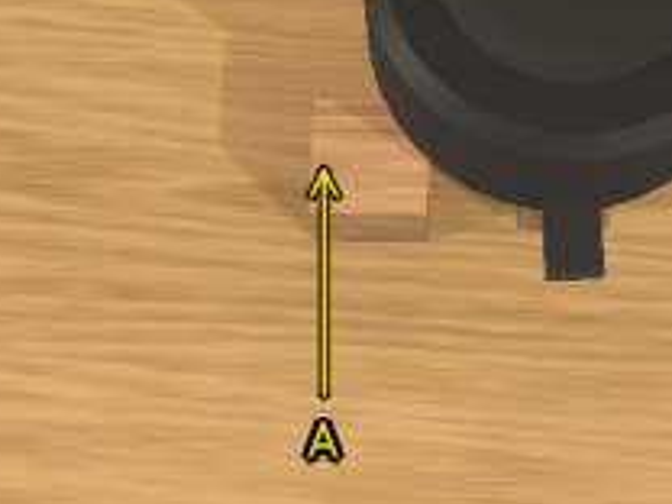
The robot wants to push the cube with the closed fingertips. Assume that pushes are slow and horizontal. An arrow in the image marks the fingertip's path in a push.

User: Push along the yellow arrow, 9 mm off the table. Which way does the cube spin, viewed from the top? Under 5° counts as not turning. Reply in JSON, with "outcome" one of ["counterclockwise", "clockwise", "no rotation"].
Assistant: {"outcome": "clockwise"}
